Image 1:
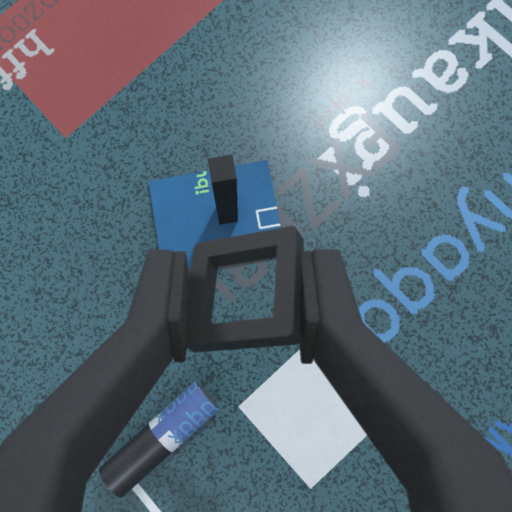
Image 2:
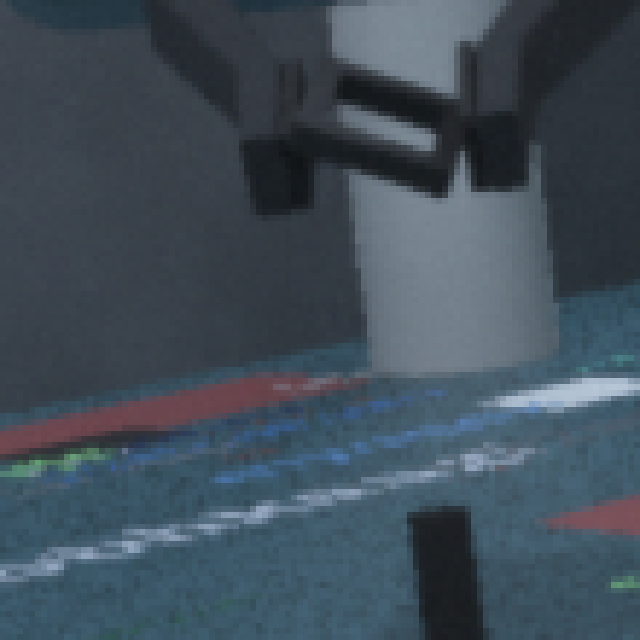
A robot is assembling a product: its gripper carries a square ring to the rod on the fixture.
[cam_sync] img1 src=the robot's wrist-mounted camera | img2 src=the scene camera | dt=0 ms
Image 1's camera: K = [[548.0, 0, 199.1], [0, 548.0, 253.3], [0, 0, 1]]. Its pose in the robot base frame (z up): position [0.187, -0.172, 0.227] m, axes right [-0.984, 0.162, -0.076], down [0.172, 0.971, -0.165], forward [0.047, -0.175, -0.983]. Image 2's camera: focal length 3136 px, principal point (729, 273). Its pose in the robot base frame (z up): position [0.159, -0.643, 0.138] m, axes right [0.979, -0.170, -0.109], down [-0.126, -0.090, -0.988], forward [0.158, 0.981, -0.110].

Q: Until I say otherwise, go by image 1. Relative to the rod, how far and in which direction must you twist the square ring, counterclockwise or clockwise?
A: Twist it 10° counterclockwise.

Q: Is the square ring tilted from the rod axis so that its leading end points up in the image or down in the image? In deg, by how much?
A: 21° down

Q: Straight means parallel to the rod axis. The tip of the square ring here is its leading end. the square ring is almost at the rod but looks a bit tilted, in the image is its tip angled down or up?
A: its tip is angled down.

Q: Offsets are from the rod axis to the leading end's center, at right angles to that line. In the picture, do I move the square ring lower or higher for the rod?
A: Move it higher in the picture.
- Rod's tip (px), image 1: (221, 168)
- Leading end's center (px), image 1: (247, 294)
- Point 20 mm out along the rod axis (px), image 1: (219, 145)
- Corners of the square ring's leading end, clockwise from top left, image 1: (204, 254), (304, 236), (301, 344), (190, 353)
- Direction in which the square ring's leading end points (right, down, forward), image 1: [0.48, 0.49, 0.73]
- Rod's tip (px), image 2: (438, 513)
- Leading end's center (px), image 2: (377, 140)
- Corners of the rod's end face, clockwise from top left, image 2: (407, 512), (465, 504), (470, 514), (411, 522)
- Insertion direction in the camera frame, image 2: [0.11, 0.99, 0.11]
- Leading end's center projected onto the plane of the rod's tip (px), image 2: (417, 463)
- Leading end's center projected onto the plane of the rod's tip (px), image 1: (246, 309)
